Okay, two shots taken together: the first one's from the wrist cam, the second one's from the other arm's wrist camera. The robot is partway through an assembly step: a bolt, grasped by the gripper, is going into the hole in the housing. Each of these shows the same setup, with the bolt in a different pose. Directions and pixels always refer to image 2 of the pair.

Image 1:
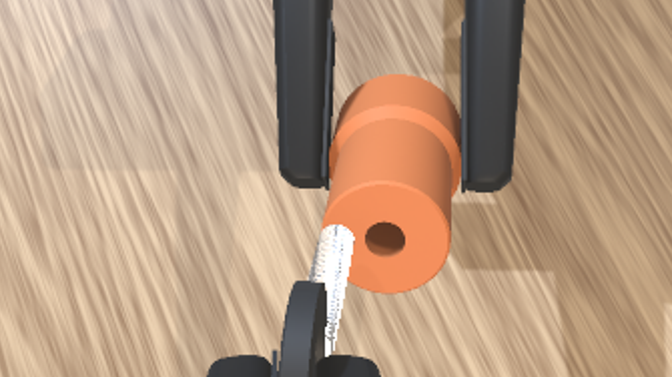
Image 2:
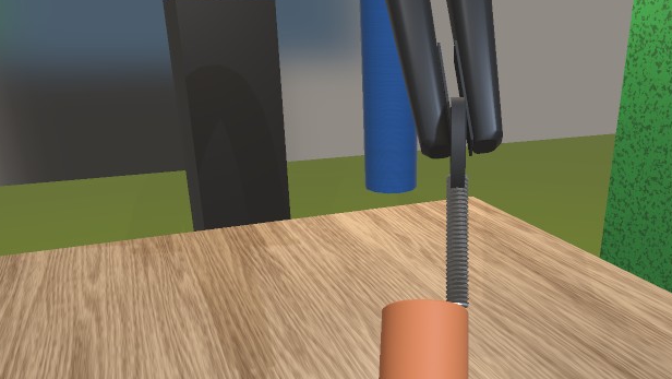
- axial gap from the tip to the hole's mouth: 0.9 mm

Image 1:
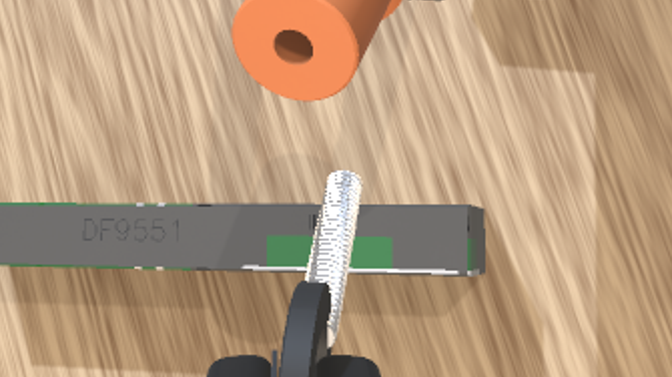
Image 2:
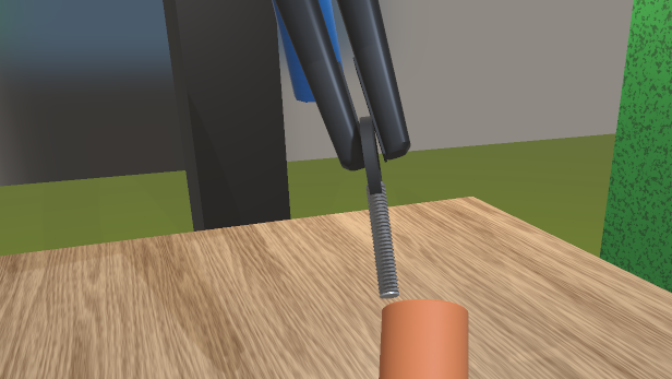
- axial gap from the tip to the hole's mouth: 7.5 mm

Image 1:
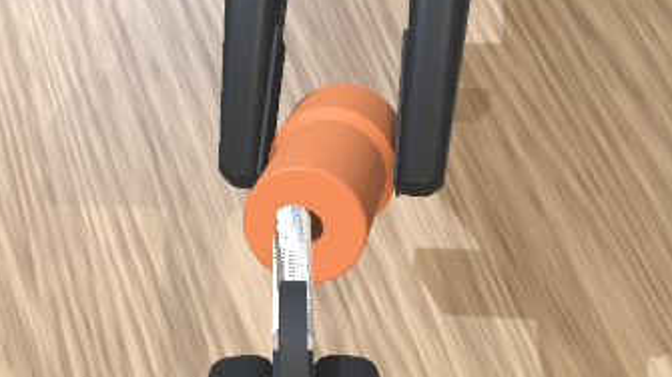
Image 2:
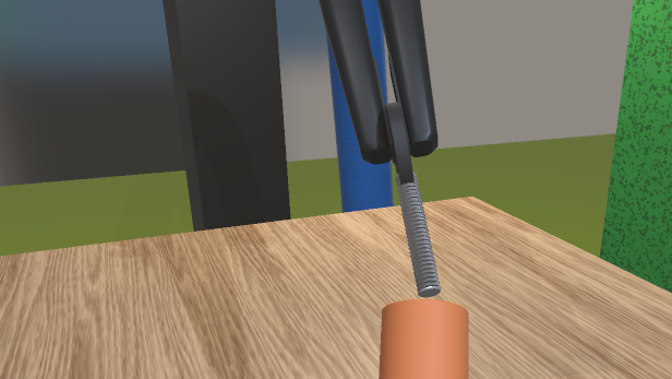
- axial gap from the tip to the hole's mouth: 3.1 mm
